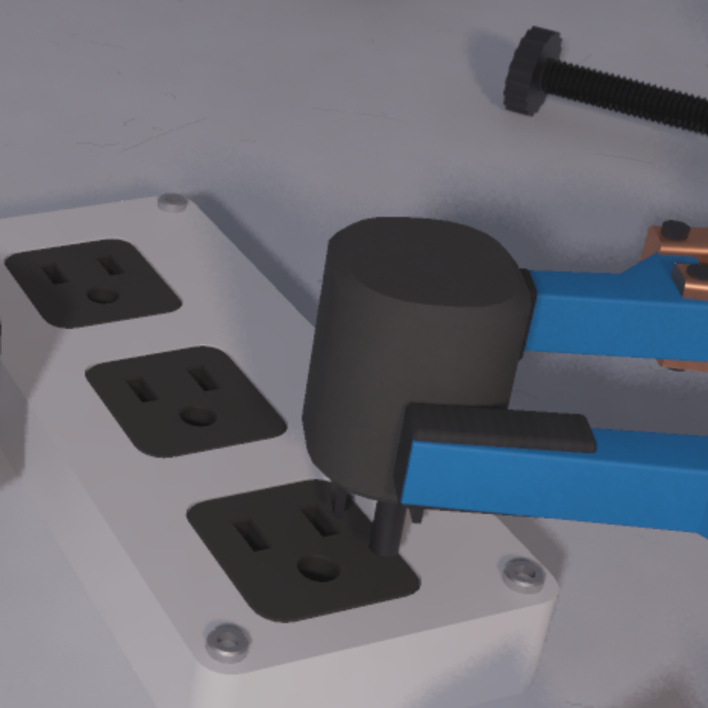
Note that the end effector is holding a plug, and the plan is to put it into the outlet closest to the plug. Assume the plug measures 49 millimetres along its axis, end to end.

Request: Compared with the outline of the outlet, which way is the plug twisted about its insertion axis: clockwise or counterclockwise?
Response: It's twisted clockwise.
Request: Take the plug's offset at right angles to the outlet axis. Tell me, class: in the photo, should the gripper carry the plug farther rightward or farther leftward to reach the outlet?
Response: It should carry it farther leftward.
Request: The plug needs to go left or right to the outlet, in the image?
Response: Left
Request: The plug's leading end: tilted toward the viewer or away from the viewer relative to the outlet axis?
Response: toward
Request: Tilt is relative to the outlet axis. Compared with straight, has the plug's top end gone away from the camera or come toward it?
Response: Away
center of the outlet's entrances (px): [300, 545]
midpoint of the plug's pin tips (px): [378, 529]
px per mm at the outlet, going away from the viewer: 3.8
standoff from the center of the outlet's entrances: 4.7 mm
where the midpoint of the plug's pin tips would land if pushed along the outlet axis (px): [374, 551]
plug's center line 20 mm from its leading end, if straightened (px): [397, 428]
